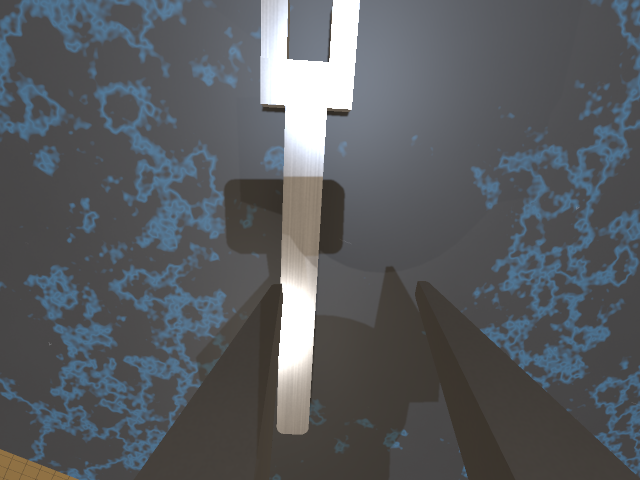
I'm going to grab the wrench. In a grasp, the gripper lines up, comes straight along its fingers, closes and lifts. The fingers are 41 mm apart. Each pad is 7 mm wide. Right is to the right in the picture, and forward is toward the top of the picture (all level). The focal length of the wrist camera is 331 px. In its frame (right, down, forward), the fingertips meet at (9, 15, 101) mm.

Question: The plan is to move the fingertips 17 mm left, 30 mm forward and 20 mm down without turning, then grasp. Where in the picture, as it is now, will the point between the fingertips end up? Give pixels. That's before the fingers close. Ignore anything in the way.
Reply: (297, 183)

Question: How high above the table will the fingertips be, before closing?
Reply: 13 mm

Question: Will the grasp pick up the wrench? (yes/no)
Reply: no

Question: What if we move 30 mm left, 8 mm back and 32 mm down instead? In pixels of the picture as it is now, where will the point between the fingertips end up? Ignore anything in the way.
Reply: (267, 276)

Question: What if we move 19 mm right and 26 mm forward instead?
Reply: (417, 203)

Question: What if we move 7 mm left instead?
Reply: (326, 289)

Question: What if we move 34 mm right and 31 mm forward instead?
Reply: (471, 187)
